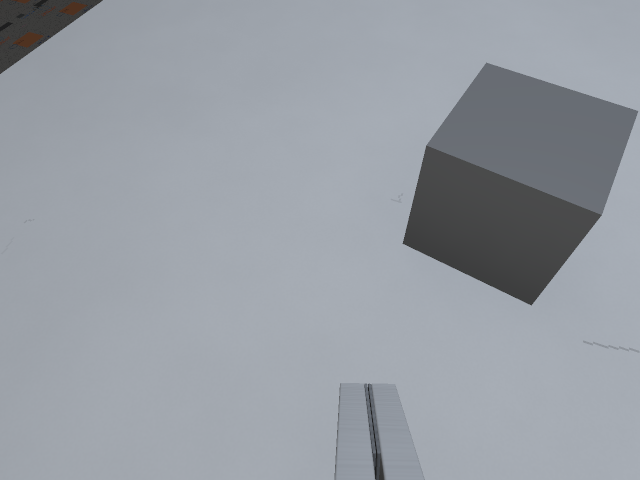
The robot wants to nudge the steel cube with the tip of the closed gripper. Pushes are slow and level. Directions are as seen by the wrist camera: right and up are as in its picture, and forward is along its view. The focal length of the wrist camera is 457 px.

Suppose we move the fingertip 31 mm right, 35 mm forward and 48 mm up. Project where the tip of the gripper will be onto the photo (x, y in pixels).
(454, 211)

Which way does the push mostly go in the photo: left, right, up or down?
up

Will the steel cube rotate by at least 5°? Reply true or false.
true

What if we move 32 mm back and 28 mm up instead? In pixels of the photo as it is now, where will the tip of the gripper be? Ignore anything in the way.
(385, 304)

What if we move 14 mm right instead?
(426, 400)
